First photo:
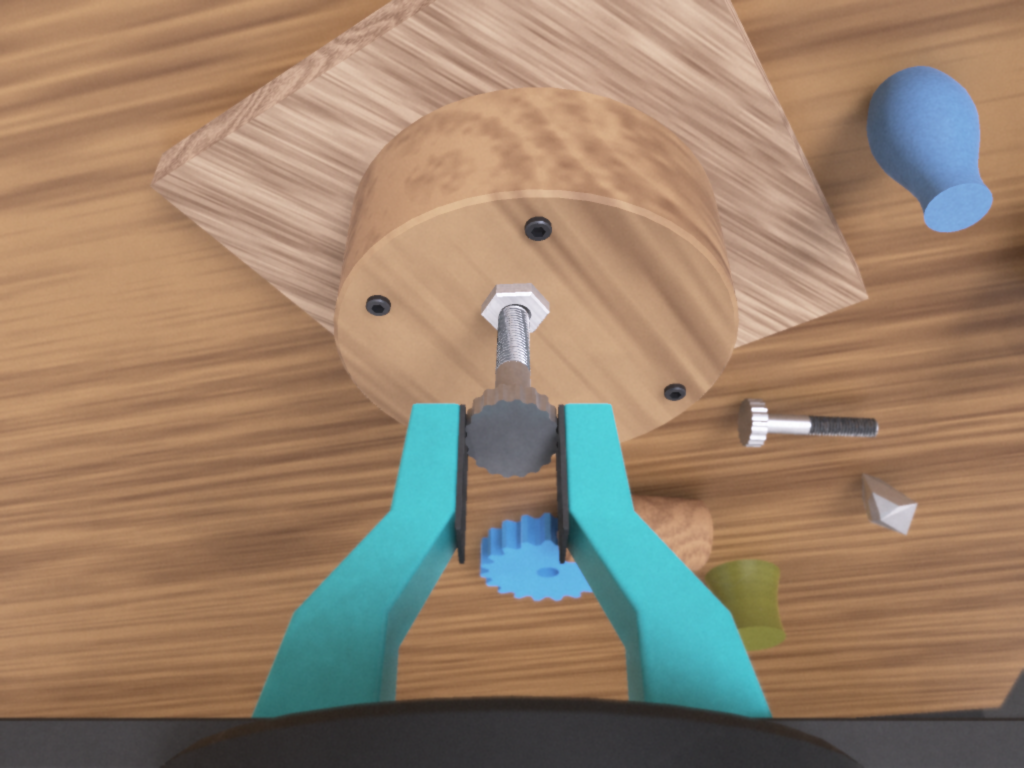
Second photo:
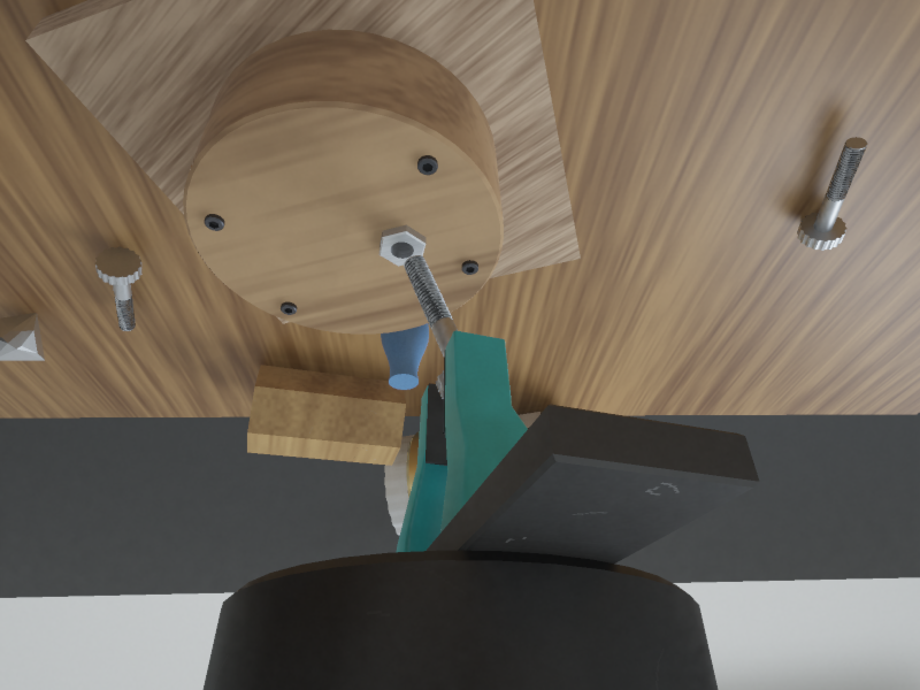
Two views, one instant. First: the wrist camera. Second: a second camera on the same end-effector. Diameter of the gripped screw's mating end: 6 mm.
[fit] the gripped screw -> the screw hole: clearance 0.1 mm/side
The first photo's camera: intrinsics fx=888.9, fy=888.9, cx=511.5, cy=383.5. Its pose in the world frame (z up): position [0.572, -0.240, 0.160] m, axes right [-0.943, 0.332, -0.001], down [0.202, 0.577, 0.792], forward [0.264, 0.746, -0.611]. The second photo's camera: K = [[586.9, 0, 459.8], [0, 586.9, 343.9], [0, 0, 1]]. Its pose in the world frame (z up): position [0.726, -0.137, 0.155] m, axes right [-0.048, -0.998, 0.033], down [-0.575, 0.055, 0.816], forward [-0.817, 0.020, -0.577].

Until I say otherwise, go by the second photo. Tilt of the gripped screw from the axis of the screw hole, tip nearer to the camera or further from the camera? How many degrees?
Nearer, 4 degrees
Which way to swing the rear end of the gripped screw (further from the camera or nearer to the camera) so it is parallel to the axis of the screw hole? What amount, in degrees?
Nearer, 4 degrees
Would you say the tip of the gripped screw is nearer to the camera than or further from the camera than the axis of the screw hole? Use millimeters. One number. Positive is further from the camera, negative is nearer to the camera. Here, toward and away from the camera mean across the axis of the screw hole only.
0.3
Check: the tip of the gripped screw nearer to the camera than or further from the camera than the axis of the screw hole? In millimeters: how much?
Further, 0.3 mm
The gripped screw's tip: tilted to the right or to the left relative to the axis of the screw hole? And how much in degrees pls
Left, 20 degrees
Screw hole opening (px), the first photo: (515, 314)
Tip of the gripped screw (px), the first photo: (513, 318)
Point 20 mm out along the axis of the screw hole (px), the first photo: (515, 397)
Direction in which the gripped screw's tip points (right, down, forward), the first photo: [0.01, -0.52, 0.85]
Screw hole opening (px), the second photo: (402, 250)
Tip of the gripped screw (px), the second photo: (414, 262)
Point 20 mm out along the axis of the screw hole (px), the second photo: (400, 309)
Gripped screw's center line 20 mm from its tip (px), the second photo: (441, 322)
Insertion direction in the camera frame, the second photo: [-0.03, -0.82, 0.58]
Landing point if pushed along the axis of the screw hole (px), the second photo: (414, 251)
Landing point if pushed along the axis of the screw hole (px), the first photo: (513, 303)
